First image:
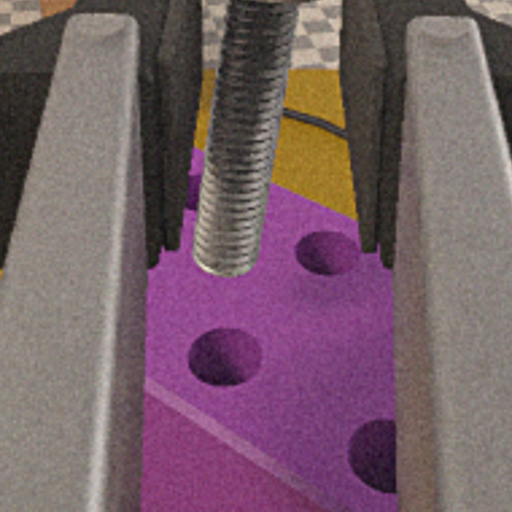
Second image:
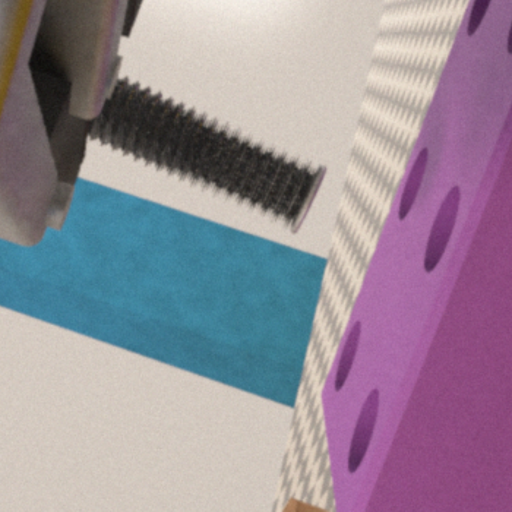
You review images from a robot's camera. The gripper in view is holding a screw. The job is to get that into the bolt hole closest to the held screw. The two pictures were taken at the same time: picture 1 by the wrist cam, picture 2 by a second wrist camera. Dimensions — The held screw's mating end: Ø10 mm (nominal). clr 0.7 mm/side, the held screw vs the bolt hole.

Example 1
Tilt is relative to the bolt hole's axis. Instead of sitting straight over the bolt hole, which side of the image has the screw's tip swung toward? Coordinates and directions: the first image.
Left
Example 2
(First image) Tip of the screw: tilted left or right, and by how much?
Left by 7°
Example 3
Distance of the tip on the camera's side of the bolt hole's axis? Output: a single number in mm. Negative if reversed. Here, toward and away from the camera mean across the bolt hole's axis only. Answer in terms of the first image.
-3.6
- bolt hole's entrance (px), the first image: (225, 356)
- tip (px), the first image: (224, 255)
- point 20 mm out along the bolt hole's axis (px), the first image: (223, 247)
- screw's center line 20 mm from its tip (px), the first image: (242, 140)
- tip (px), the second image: (311, 200)
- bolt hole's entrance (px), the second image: (441, 229)
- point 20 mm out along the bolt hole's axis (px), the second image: (283, 178)
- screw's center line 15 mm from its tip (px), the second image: (203, 151)
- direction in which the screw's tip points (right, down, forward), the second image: [0.89, 0.42, -0.18]
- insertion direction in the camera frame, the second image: [0.94, 0.31, -0.14]
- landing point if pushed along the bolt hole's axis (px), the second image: (432, 239)
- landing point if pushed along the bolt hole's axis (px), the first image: (225, 337)
